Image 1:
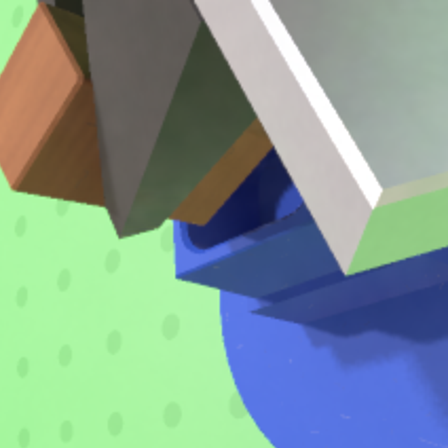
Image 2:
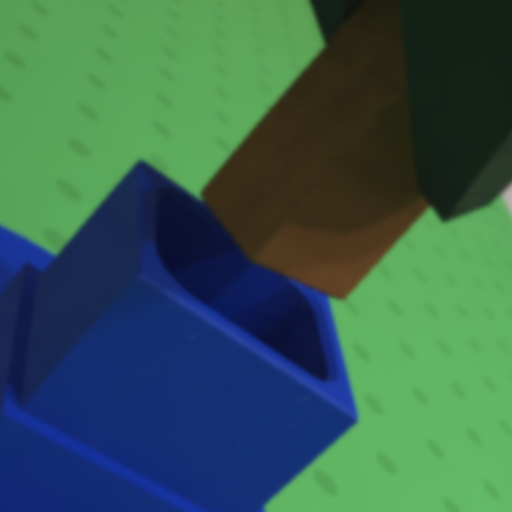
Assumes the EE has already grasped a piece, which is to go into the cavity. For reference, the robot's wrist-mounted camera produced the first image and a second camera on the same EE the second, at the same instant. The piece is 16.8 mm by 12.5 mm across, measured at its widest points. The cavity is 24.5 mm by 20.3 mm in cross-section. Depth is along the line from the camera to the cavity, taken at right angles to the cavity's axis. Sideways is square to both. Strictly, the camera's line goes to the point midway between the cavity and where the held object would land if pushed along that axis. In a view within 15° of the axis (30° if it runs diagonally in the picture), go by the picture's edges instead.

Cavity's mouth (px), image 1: [239, 165]
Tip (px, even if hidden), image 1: [221, 153]
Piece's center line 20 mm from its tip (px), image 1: [121, 126]
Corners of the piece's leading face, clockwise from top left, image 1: [239, 79], [277, 140], [204, 223], [172, 165]
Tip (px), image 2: [271, 249]
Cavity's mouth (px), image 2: [247, 282]
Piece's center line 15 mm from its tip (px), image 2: [362, 145]
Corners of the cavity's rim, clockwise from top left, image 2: [160, 180], [315, 290], [339, 390], [161, 272]
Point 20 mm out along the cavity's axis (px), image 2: [375, 157]
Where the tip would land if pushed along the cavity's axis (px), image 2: [241, 278]
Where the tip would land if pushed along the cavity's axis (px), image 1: [243, 162]
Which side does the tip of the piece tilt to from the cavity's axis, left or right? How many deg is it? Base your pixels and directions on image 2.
4° right
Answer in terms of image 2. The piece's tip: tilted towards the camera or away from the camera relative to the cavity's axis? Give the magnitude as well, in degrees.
5° towards
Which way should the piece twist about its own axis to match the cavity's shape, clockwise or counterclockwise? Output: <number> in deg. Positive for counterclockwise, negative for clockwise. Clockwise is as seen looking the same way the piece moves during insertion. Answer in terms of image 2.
-25
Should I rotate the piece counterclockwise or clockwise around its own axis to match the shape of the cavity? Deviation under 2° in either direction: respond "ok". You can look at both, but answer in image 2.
Clockwise
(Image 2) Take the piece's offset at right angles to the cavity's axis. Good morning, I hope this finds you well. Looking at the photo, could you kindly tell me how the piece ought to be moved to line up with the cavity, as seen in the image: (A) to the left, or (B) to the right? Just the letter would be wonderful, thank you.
B
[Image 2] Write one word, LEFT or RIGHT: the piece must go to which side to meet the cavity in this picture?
RIGHT
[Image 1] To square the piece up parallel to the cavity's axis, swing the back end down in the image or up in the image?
Up
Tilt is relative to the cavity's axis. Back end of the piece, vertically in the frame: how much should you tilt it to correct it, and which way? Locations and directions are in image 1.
4°, up
